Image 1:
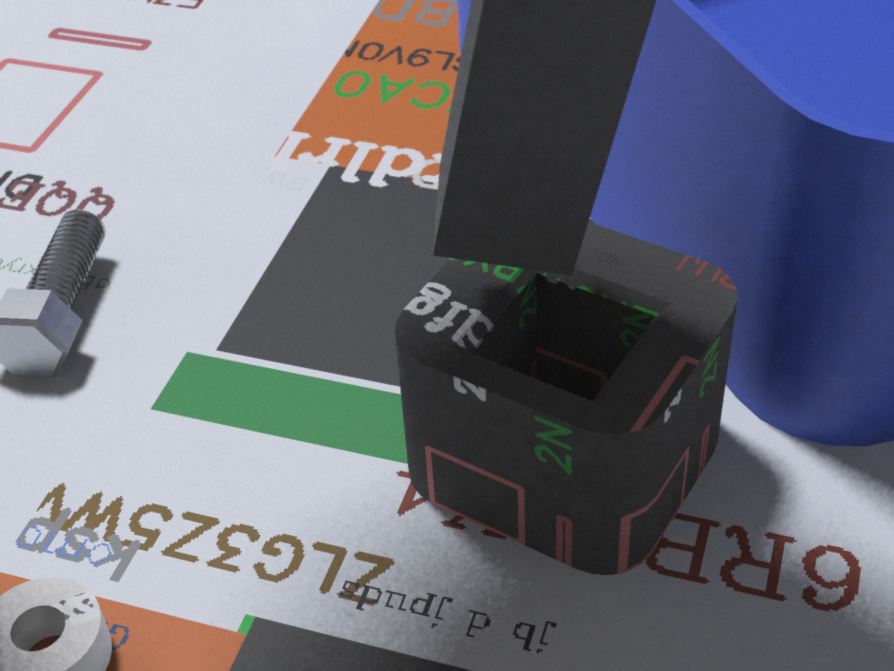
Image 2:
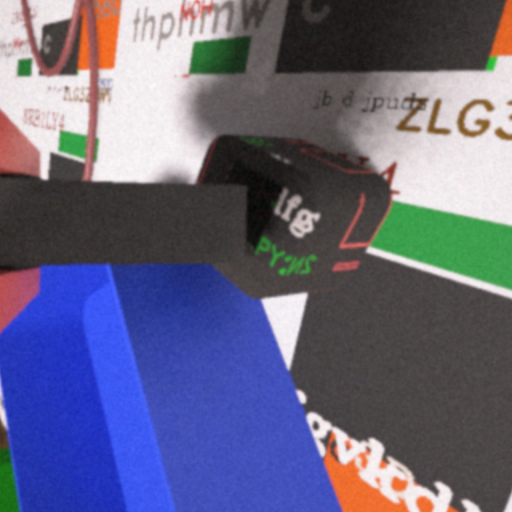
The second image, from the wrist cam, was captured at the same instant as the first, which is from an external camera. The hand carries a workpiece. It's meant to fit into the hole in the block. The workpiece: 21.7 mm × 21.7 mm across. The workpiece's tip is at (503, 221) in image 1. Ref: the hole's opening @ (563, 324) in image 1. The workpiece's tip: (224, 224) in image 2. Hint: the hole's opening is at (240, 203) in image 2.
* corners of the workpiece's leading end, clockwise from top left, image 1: (442, 171), (565, 189), (567, 275), (436, 256)
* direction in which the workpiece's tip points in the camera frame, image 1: [-0.15, 0.68, 0.72]
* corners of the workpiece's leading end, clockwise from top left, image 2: (206, 192), (246, 187), (245, 260), (205, 255)
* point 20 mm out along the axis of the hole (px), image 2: (193, 204)
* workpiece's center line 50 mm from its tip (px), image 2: (64, 222)
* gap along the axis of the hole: 1.66 cm
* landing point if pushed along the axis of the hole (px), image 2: (264, 222)
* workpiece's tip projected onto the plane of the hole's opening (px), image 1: (504, 299)
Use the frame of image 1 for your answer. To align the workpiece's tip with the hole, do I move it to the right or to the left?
right
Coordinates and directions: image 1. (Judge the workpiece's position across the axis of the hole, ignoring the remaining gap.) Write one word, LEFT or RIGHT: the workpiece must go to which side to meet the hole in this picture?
RIGHT
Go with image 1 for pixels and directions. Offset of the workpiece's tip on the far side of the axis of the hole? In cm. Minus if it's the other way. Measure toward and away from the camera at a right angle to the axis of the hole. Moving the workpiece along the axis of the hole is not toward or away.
0.64
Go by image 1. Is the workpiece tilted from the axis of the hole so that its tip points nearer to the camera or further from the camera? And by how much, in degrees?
further, 2 degrees
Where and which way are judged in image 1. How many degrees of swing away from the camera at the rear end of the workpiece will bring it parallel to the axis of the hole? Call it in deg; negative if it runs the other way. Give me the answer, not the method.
2
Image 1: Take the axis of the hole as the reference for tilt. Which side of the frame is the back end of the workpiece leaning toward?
Right
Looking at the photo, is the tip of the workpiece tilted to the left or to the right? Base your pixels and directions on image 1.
To the left.
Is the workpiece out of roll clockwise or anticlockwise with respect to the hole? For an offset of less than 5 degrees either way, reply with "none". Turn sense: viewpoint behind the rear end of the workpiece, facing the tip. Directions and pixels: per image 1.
anticlockwise
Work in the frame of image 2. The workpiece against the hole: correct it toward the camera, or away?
away
